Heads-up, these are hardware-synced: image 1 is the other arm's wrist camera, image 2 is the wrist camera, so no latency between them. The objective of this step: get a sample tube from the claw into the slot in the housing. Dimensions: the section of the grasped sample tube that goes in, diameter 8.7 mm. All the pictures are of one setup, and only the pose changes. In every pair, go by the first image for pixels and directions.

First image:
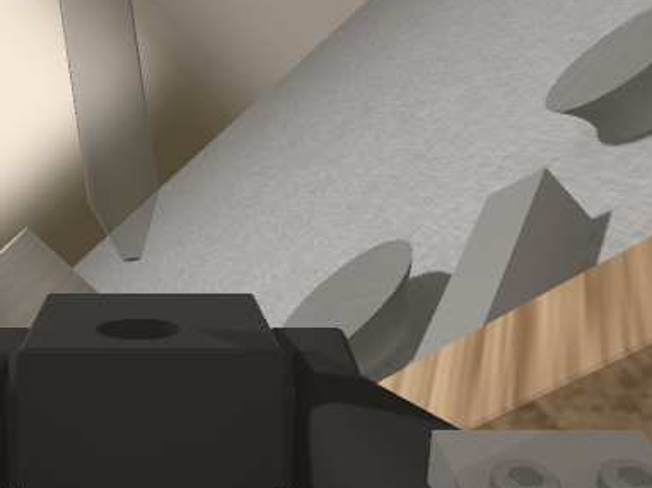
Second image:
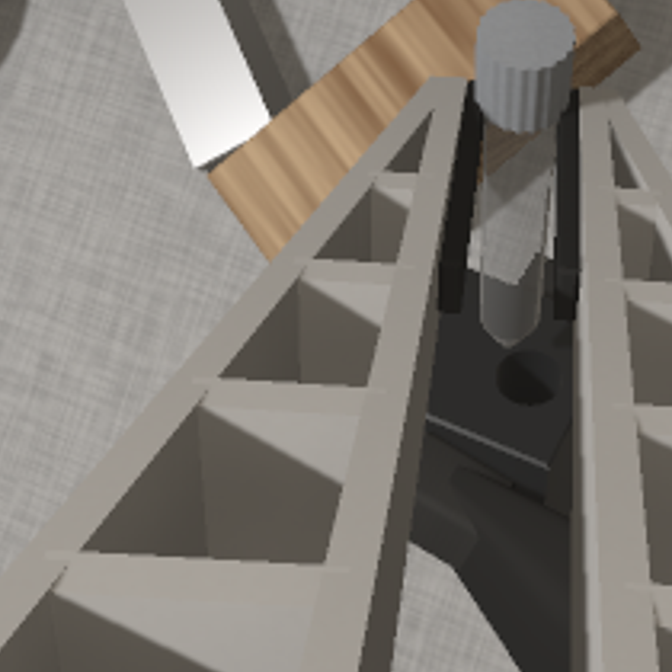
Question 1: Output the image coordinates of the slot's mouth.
(138,328)

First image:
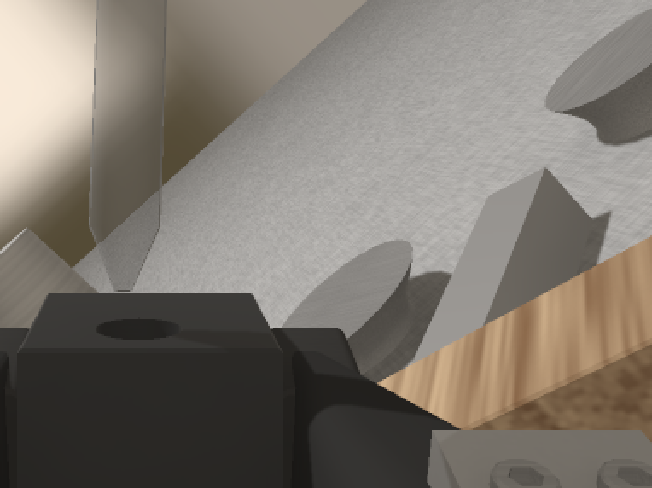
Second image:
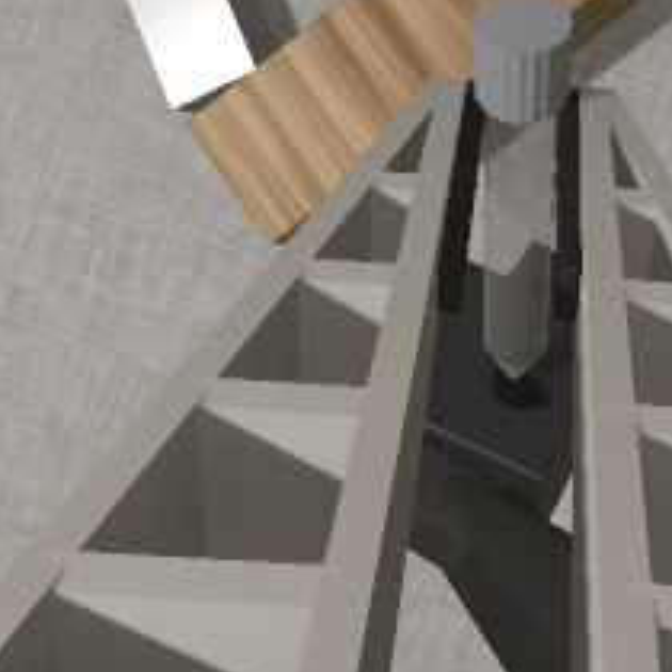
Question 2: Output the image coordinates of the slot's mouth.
(138,328)
